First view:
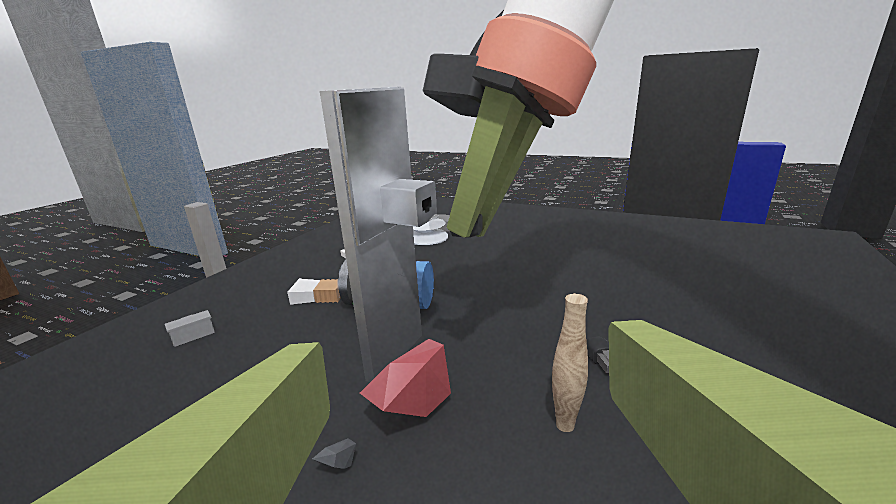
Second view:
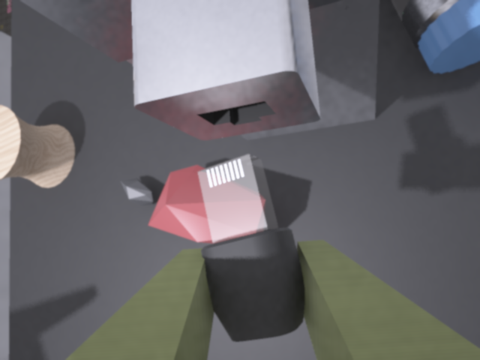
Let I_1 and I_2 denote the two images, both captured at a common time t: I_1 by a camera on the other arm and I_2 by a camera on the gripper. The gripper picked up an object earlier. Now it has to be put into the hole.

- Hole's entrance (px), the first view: (426, 203)
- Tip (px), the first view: (432, 221)
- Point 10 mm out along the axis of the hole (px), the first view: (440, 205)
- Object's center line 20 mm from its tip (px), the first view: (461, 223)
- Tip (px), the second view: (229, 164)
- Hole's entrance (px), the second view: (237, 114)
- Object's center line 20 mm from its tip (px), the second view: (252, 262)
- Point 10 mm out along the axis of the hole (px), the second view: (241, 170)
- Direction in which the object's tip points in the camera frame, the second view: [-0.22, -0.95, 0.20]
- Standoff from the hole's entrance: 6.7 mm
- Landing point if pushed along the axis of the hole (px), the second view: (227, 133)
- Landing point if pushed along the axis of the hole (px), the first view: (423, 220)
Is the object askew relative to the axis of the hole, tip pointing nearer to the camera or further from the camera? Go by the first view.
Nearer
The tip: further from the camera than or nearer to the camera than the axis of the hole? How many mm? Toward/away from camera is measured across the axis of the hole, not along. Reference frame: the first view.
2.3 mm nearer
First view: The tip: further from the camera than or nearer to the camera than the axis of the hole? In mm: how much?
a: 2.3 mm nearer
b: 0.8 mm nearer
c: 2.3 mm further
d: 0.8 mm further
a
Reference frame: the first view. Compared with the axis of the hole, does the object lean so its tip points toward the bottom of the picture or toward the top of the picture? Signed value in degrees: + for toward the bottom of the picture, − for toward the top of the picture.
3
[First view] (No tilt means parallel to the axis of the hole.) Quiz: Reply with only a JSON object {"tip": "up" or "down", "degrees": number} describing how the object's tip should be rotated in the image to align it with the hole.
{"tip": "up", "degrees": 3}
